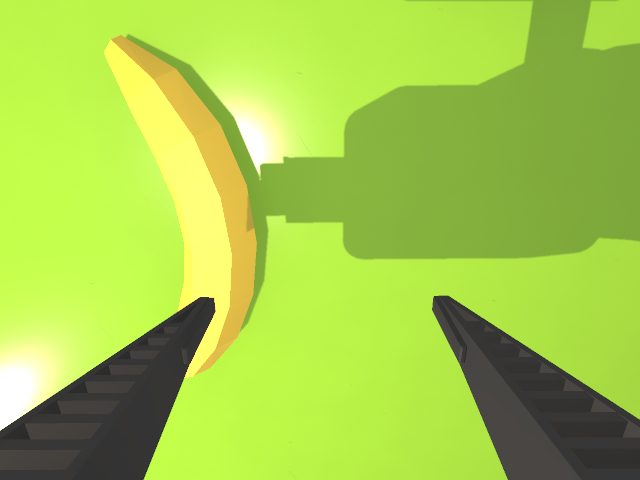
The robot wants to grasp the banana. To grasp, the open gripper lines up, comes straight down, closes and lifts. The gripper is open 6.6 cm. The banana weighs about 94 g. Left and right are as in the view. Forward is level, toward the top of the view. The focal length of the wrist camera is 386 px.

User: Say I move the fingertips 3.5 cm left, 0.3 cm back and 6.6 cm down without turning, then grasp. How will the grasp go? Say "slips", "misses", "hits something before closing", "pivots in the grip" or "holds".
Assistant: holds

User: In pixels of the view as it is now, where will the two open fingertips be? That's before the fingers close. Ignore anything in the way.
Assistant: [177, 238] and [318, 236]
